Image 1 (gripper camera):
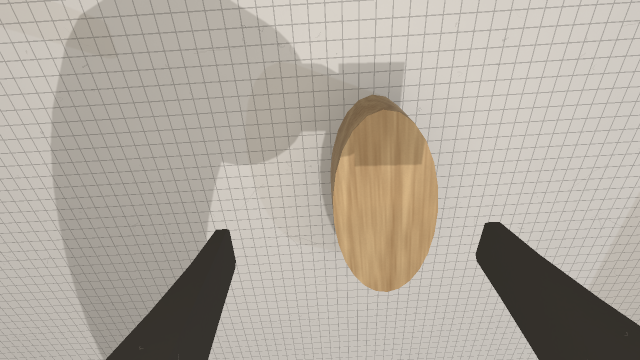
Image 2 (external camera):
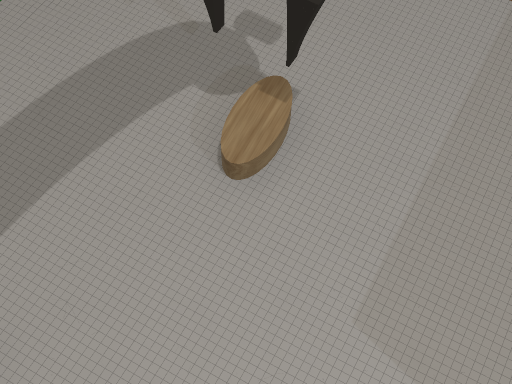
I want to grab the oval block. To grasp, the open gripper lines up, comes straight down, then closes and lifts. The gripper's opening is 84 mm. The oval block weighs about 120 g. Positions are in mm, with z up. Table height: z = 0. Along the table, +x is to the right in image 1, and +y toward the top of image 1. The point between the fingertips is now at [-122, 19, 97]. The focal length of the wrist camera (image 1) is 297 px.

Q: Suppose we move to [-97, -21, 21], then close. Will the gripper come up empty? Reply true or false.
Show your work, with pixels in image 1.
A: Open fingertips: [309, 212] and [442, 209]
Their height above the table: 21 mm
Way in: clear.
The fingers overlap it by 12 mm from their tips.
Width at the pads: 60 mm
Once gripped, the pads press on it head-on.
Weight: about 120 g
Center of mass: [380, 201], 4 mm horizontally from the middle of where it's gripped
The pads can hold that.
Answer: false

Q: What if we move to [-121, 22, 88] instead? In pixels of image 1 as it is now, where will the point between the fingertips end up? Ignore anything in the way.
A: [356, 219]

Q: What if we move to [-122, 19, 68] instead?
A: [348, 197]
